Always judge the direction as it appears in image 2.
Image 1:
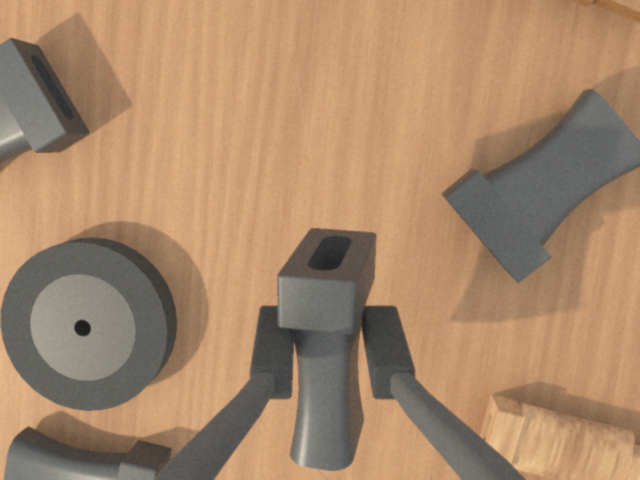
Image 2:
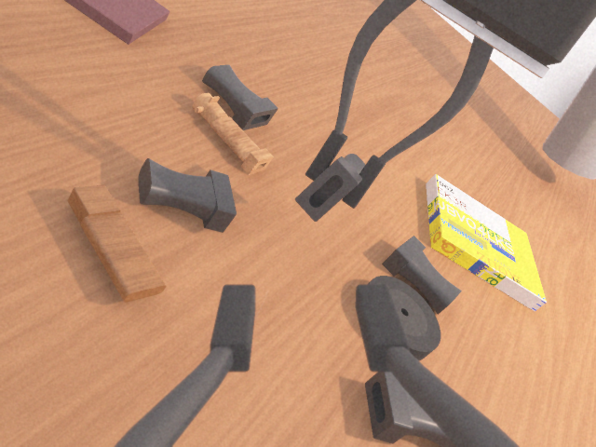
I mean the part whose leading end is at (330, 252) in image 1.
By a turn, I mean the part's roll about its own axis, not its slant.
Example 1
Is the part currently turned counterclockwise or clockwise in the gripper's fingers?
clockwise
